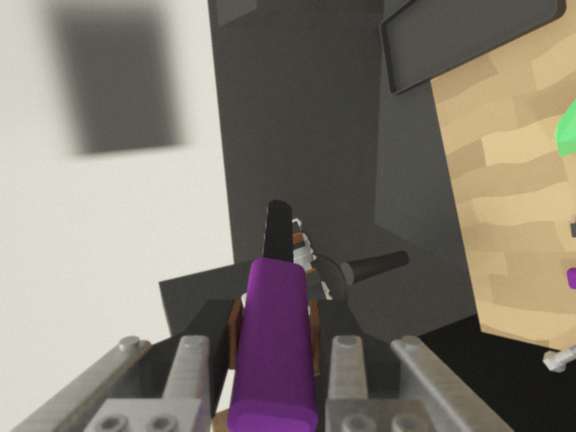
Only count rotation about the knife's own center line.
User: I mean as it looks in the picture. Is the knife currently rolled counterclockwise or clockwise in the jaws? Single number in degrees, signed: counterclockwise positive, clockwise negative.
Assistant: -12
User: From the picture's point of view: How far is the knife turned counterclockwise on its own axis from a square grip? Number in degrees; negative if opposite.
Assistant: -12
